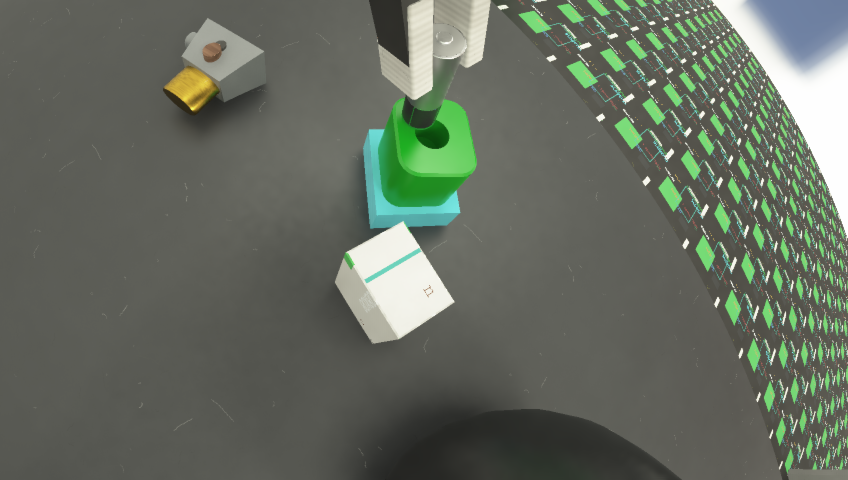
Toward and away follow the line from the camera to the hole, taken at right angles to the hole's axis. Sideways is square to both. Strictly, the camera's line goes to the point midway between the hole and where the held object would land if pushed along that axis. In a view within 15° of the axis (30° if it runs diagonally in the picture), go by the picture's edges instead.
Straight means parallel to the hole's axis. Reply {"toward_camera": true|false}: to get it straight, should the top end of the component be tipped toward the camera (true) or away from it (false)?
{"toward_camera": false}
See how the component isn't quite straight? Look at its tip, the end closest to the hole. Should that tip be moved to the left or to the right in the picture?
Left
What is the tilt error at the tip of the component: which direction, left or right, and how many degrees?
Right, 3.9°
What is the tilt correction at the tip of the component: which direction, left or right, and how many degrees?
Left, 3.9°
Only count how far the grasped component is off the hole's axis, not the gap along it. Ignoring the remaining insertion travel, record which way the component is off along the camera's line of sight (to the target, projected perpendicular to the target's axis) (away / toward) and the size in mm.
Away, 3 mm
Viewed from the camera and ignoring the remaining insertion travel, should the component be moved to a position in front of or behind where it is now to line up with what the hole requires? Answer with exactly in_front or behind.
in_front
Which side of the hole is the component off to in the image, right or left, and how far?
Left, 8 mm
